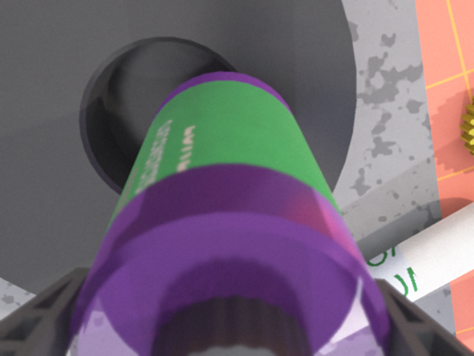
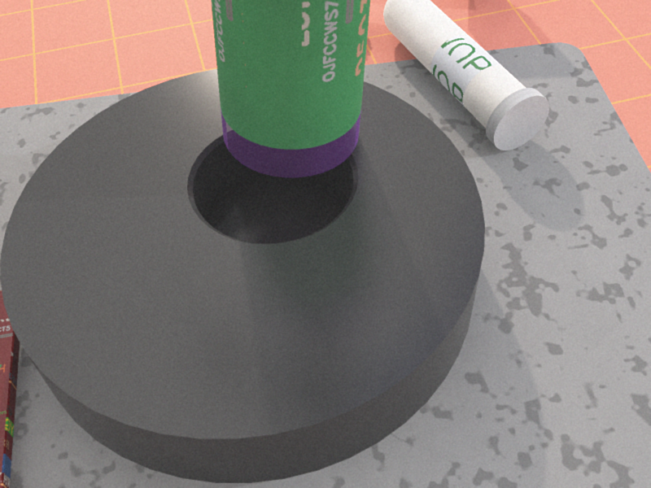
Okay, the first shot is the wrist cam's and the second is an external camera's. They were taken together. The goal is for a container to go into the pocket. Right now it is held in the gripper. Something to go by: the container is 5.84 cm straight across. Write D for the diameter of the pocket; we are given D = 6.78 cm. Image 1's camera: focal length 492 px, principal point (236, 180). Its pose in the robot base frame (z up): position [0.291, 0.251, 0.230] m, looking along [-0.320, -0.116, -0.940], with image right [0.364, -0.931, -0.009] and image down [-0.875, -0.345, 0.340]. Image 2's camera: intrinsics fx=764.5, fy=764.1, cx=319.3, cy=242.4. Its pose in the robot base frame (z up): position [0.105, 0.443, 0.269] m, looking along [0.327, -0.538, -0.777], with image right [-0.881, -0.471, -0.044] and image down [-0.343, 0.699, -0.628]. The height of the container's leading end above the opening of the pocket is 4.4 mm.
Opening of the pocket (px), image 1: (168, 129)
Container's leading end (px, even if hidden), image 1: (224, 144)
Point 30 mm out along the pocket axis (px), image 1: (156, 150)
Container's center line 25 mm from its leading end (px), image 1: (225, 168)
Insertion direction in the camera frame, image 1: [0.01, -0.34, 0.94]
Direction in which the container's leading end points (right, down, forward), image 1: [-0.03, -0.40, 0.92]
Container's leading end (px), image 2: (291, 133)
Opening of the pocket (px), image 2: (272, 177)
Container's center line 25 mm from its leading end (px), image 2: (291, 87)
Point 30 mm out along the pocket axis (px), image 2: (265, 124)
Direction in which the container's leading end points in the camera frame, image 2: [-0.03, 0.65, 0.76]
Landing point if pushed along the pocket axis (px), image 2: (291, 141)
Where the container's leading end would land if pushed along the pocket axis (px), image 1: (224, 141)

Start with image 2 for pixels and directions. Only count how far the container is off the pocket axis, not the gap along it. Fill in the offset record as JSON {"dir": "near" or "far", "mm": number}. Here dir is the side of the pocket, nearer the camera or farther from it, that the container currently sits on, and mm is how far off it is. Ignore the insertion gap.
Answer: {"dir": "far", "mm": 20.7}

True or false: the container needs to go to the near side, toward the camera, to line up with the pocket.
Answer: True

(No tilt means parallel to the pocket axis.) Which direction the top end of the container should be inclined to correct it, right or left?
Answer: It should be inclined to the left.

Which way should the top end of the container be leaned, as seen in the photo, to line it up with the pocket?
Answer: Left

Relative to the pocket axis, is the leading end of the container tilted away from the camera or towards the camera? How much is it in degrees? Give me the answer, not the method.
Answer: 1 deg towards

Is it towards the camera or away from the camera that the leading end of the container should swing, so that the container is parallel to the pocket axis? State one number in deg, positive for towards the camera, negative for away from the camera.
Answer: -1

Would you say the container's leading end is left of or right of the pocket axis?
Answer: Right

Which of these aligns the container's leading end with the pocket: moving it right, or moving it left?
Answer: Left

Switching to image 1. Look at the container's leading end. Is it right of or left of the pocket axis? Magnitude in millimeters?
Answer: 22.8 mm right

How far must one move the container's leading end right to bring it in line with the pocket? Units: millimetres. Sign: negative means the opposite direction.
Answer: -22.8

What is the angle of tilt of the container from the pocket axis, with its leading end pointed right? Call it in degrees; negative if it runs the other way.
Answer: -4

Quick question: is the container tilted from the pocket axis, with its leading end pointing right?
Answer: No
